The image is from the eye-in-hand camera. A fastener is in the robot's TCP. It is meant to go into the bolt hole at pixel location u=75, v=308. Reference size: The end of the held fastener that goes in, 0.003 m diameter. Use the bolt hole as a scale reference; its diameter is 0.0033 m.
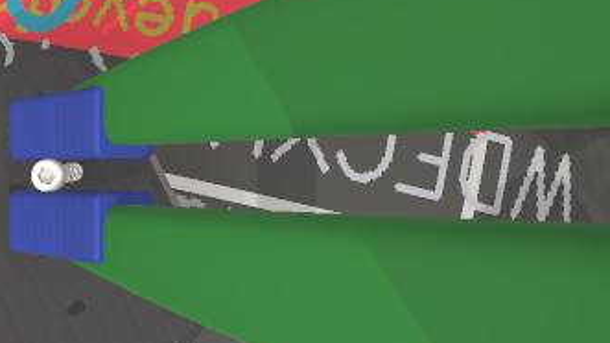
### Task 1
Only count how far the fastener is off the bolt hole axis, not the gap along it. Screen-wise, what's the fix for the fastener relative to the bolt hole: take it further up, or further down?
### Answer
Take it further down on the screen.

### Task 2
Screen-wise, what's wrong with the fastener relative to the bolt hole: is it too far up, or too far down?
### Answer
It's too far up on the screen.

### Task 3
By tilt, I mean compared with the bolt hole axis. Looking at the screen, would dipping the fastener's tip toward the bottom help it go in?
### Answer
Yes
